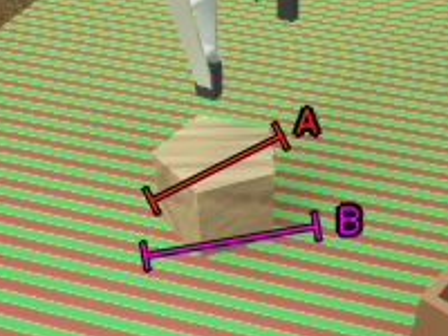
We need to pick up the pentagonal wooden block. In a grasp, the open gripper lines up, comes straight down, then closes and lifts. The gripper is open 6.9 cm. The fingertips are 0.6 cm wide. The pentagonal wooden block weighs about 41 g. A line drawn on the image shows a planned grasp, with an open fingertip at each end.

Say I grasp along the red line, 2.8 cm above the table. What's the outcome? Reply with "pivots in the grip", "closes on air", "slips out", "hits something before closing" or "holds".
holds
